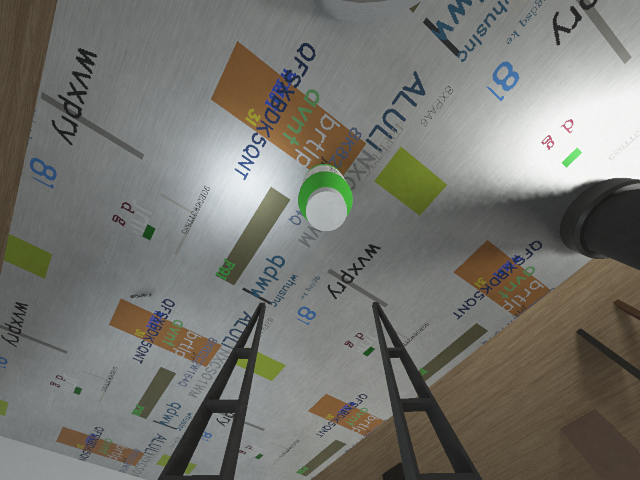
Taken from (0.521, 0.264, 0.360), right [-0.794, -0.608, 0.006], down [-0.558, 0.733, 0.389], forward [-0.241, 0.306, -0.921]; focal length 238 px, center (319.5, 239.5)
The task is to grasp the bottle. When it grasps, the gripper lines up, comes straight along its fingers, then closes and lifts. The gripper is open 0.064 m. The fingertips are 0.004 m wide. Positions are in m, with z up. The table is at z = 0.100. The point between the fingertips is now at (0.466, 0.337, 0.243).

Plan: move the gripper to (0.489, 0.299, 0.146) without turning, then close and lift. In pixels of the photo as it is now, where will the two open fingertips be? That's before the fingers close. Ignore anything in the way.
(288, 196) and (358, 195)

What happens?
It's held firmly, and lifts cleanly.

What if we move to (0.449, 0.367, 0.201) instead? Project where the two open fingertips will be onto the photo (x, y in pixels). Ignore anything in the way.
(272, 305) and (350, 305)

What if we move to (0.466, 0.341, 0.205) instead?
(271, 275) and (356, 275)
